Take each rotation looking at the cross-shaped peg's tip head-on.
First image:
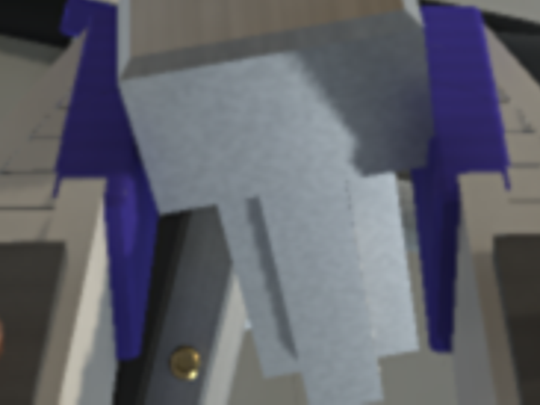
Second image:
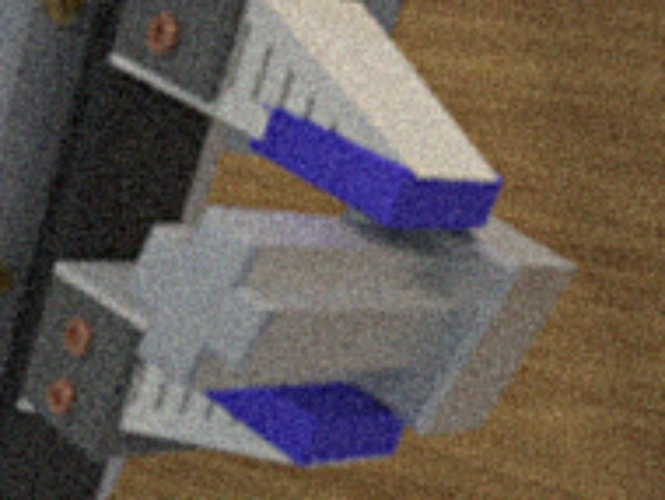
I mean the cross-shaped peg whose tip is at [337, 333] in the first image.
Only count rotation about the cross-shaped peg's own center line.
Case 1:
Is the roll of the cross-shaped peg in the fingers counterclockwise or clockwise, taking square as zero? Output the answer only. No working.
Clockwise

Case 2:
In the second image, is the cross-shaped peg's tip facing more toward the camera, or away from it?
Toward
